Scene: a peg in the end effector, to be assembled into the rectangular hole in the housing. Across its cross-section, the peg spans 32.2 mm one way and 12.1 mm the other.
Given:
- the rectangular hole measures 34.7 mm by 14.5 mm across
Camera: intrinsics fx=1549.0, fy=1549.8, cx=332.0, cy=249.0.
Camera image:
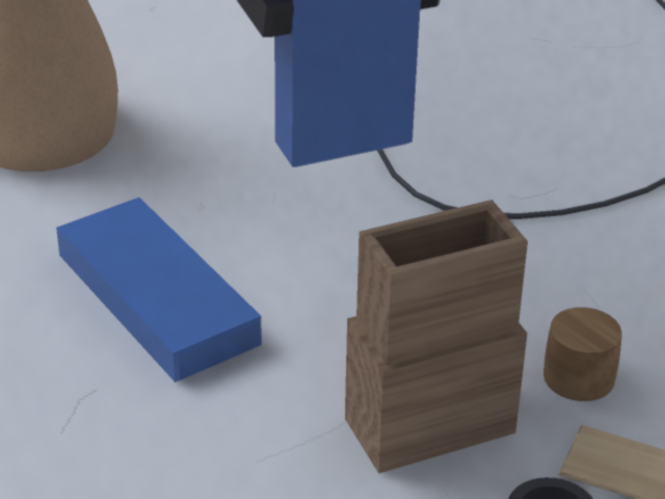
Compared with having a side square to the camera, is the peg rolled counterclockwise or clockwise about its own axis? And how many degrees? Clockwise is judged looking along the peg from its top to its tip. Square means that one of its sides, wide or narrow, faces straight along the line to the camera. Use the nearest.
counterclockwise, 23°
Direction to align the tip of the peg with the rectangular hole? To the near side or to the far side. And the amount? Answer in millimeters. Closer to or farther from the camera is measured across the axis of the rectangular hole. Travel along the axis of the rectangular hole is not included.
far side, 18.2 mm
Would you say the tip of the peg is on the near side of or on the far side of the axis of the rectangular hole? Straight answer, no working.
near side
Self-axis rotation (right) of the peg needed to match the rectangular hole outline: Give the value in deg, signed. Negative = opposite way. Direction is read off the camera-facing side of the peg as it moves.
1
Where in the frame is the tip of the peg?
(343, 145)
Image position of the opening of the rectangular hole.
(443, 235)
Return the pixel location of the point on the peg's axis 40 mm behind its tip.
(347, 2)
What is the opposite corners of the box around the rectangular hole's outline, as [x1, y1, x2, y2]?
[374, 207, 511, 264]
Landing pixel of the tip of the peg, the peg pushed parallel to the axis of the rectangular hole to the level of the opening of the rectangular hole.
(341, 271)
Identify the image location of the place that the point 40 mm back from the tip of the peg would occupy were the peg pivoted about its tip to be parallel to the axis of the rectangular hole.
(346, 3)
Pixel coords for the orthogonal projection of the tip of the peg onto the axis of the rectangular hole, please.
(452, 112)
